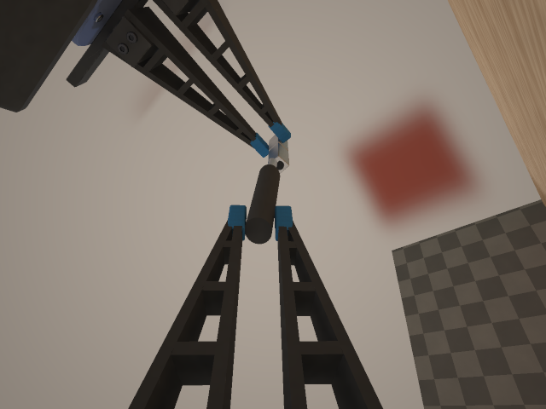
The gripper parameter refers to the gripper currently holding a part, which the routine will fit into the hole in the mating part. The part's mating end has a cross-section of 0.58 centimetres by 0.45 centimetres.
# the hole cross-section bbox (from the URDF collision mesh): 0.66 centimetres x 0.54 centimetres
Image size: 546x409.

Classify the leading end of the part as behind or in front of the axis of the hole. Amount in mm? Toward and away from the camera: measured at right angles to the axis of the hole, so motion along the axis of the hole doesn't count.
in front, 6.8 mm
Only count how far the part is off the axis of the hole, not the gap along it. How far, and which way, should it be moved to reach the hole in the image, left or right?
3.7 mm right
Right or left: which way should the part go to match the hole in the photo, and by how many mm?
Right, 3.7 mm
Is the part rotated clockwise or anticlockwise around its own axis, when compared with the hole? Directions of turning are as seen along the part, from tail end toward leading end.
anticlockwise
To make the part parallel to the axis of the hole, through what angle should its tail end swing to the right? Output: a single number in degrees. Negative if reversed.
5
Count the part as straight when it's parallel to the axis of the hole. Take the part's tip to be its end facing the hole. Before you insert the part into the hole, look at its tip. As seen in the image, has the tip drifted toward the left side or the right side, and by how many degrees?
The right side, 5 degrees
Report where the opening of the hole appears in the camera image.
(278, 165)
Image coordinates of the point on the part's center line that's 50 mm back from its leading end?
(261, 214)
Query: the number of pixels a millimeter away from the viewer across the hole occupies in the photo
1.4
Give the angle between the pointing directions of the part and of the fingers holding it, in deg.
7°
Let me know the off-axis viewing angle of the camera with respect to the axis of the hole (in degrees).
30°
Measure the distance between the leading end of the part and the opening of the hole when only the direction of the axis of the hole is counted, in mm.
6.9 mm
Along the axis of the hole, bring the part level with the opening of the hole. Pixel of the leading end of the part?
(272, 155)
